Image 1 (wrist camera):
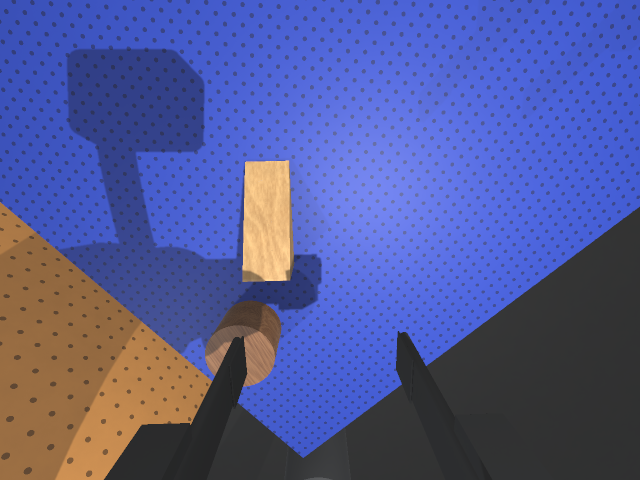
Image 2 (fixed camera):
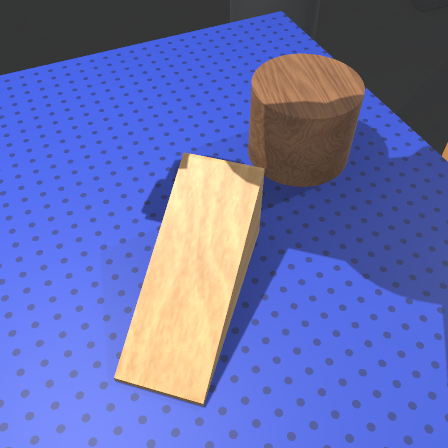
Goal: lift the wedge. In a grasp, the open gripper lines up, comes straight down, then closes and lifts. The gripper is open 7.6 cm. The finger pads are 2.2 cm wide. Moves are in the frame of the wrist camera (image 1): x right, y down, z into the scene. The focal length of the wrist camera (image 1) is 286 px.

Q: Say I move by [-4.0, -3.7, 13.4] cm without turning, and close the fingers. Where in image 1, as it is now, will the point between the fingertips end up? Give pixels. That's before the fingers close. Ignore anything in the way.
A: [279, 260]

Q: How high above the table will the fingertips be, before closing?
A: 2.2 cm

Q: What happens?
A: It's held firmly, and lifts cleanly.
